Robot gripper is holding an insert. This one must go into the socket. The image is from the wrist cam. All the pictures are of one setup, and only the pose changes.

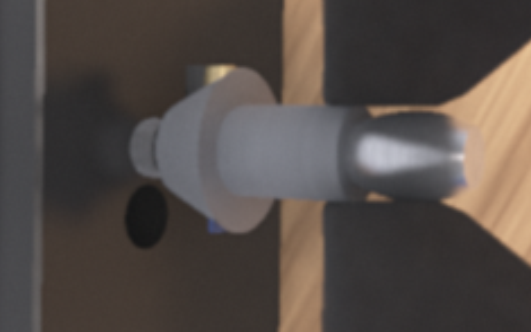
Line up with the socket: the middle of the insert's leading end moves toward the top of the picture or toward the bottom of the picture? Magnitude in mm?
Down, 9.7 mm
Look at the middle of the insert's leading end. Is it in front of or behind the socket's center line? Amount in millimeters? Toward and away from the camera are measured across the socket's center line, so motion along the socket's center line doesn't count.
In front, 0.6 mm
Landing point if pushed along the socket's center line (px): (147, 147)
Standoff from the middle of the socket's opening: 0.2 mm

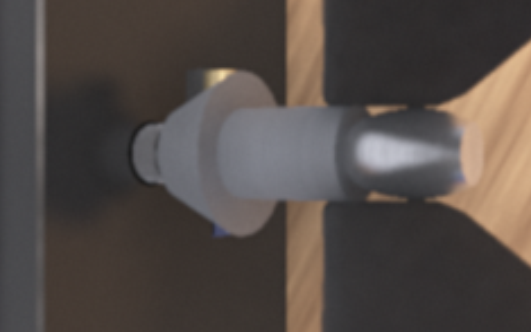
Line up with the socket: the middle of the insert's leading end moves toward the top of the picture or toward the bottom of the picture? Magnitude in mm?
0.0 mm
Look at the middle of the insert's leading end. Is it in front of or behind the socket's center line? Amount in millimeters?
0.0 mm
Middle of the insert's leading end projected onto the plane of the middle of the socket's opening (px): (150, 153)
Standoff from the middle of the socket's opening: 0.2 mm
